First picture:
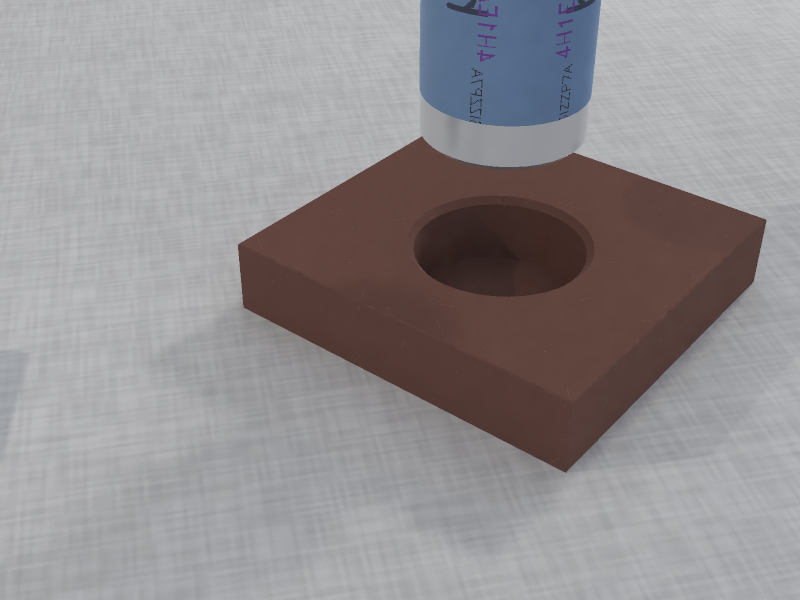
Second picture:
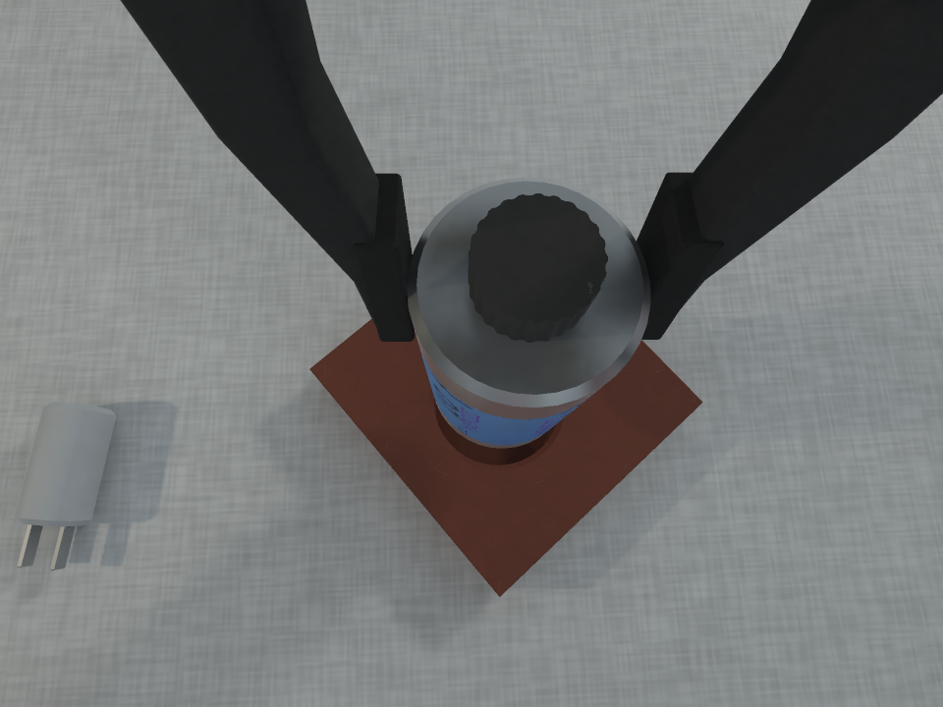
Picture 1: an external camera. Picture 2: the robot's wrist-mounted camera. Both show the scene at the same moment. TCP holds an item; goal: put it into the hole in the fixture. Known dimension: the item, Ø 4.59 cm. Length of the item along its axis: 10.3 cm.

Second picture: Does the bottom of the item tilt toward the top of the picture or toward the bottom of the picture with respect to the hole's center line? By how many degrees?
0 degrees
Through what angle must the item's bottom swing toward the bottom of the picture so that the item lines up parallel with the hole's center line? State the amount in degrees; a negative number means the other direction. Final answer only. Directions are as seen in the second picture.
0
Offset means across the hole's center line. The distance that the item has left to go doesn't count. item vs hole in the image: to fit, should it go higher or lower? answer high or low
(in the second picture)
low
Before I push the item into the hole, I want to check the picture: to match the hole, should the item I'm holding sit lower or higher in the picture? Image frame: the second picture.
lower
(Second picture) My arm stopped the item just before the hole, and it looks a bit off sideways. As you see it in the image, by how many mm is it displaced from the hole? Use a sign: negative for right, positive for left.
+1 mm
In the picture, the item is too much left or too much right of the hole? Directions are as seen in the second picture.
Too much left
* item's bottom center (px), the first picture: [502, 133]
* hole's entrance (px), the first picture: [500, 242]
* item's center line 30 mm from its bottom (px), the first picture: [508, 29]
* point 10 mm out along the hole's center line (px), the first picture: [501, 213]
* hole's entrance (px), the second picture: [497, 400]
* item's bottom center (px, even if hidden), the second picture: [500, 380]
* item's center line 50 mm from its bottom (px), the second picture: [512, 341]
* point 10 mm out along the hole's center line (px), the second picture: [498, 395]
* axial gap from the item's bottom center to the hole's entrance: 35 mm
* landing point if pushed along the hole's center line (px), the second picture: [495, 397]
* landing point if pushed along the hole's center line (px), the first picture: [496, 241]
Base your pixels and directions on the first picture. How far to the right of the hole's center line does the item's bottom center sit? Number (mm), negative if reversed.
-1
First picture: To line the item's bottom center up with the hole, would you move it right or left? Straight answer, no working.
right
